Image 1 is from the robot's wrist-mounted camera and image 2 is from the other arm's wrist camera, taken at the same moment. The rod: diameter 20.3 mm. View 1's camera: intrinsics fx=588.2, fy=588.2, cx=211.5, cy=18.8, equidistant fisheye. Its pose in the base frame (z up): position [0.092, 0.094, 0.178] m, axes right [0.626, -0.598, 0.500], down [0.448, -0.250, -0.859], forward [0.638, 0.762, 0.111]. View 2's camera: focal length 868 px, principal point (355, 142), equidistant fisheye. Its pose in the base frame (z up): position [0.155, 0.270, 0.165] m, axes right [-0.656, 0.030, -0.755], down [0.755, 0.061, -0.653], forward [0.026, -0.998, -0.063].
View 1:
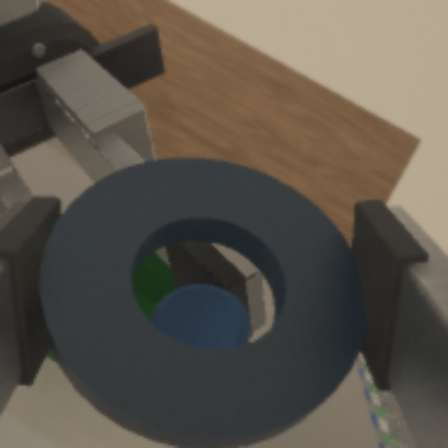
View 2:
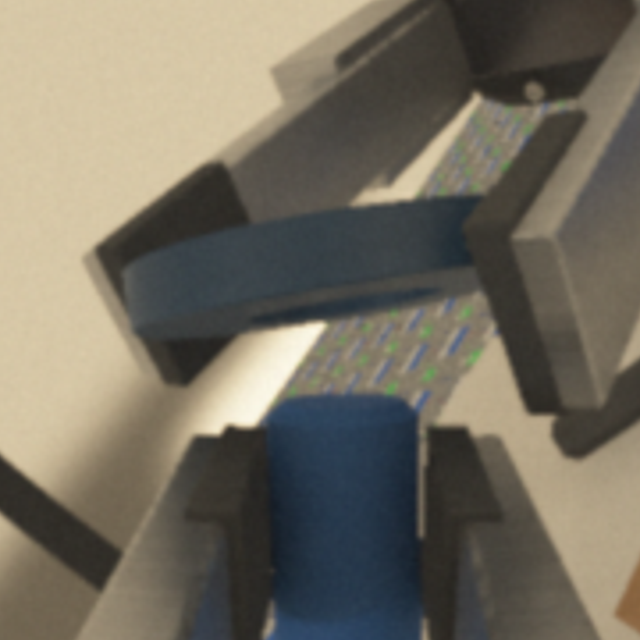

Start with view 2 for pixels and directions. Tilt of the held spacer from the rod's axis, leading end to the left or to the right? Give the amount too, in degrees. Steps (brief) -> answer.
Leading end at (345, 306)
10 mm back along its center line: (332, 234)
If it were straight, that would be at (343, 232)
The difference has a component of 10.3 px to the left
At about 7.43 px/mm, that's 10.3 / 7.43 = 1.4 mm
Its back end leans asin(1.4 / 10) = 8° that way, so its leading end points to the right
So: 8 degrees right
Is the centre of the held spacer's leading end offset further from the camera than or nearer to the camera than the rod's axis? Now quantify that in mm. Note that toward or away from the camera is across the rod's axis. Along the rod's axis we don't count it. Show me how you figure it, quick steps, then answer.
View 2: leading end at (345, 306), rod at (342, 400)
View 1: leading end at (202, 300), rod at (200, 321)
Let g be the gap along the axis, d the offset away from view 2's camera, and s the offset to the right in view 2
s ≈ 0.7 mm
In view 2 it looks 12.5 mm out along the axis: 0.99 g + 0.14 d = 12.5
In view 1 it looks 3.9 mm out along the axis: 0.45 g - 0.73 d - 0.51 s = 3.9
Solving: g = 12.4 mm, d = 1.8 mm
So: 1.8 mm further
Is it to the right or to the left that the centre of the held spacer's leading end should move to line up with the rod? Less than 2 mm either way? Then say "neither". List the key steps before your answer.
Leading end at (345, 306), rod at (342, 400)
Gap along the axis ≈ 12.4 mm
Pushed straight on, it lands at (347, 398)
Its miss has a component of 5.0 px to the right
Scale that way ≈ 7.56 px/mm
Offset = 5.0 / 7.56 = 0.7 mm
So: neither
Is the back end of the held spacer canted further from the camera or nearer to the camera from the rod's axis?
Further
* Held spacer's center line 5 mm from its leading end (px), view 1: (207, 287)
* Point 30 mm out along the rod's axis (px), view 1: (197, 238)
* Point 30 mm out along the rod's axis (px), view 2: (336, 174)
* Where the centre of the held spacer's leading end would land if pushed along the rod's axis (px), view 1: (202, 329)
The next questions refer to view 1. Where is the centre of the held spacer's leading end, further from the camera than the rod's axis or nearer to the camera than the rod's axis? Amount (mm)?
1.8 mm nearer
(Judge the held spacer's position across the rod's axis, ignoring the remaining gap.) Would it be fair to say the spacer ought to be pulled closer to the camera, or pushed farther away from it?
pushed
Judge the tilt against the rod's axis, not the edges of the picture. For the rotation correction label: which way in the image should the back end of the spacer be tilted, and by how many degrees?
Left, 10°
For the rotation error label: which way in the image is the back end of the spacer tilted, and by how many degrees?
Right, 10°
